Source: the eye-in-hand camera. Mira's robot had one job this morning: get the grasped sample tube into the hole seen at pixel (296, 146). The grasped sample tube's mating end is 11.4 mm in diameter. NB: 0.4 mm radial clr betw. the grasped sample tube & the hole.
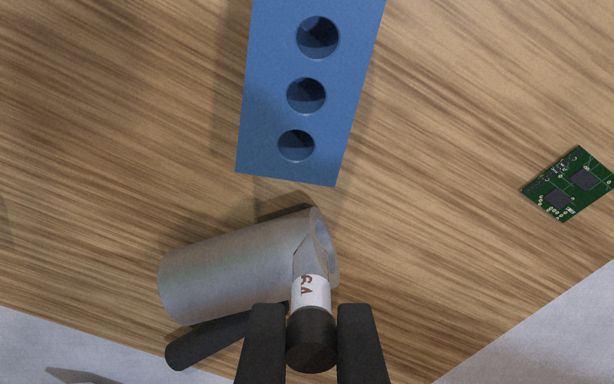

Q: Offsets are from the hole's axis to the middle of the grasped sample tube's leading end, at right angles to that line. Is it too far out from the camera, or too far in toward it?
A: Too far out from the camera, 23.2 mm.
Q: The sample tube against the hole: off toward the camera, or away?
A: away
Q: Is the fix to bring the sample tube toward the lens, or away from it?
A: Toward the lens, 23.2 mm.
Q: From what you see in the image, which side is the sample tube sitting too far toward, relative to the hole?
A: The right
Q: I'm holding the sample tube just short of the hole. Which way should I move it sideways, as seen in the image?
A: Left.
